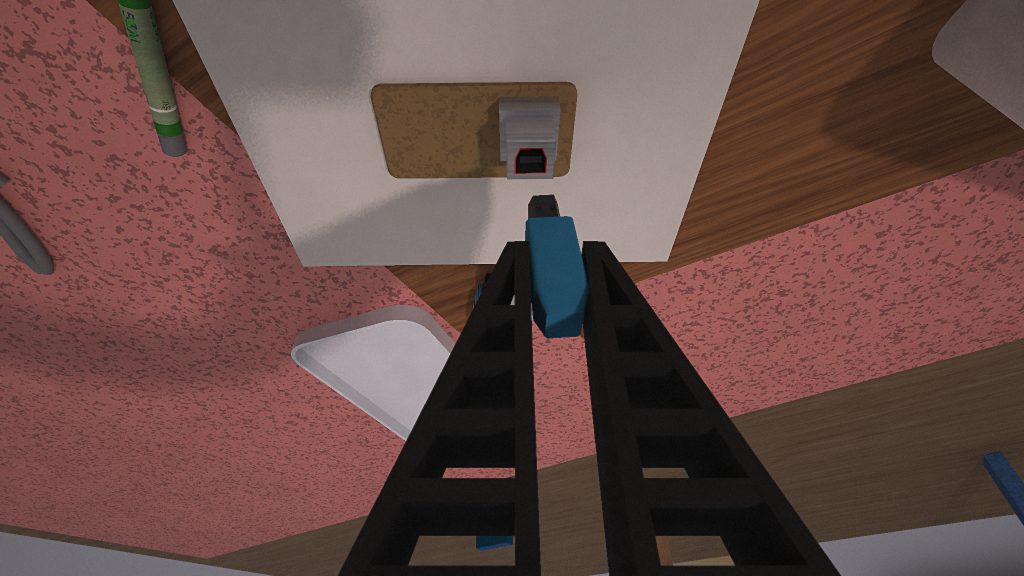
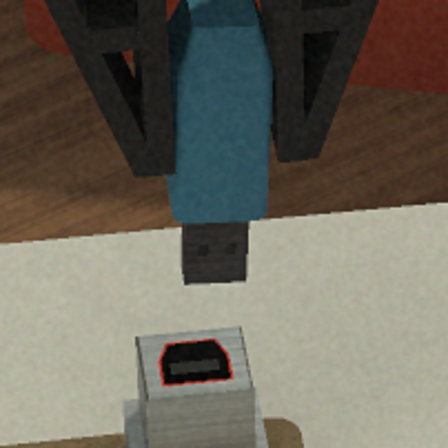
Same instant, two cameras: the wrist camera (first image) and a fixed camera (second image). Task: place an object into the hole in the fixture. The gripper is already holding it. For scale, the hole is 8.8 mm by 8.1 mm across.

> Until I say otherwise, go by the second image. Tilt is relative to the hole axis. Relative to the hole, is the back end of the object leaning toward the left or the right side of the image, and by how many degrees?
Toward the right side, 3.2 degrees
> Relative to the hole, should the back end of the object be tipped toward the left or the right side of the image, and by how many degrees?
Toward the left side, 3.2 degrees
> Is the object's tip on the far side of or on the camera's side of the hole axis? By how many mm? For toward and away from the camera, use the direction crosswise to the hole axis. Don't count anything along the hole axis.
camera's side, 1.8 mm
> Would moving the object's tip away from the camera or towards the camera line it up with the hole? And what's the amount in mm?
away, 1.8 mm
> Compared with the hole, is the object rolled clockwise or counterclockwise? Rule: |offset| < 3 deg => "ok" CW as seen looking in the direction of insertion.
ok
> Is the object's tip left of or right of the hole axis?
right
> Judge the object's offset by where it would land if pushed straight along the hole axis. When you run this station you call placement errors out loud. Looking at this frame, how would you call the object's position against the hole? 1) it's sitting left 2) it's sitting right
2
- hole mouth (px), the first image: (530, 161)
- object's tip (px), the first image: (542, 205)
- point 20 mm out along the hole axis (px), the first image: (533, 205)
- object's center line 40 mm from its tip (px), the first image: (563, 323)
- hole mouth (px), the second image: (194, 362)
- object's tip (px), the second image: (211, 266)
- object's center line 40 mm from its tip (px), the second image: (221, 10)
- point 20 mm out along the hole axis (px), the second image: (189, 243)
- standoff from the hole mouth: 17.5 mm
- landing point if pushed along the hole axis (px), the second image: (215, 370)
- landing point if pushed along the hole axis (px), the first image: (539, 167)
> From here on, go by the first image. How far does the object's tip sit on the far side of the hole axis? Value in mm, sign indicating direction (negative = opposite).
2.3
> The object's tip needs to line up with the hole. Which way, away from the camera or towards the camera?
towards
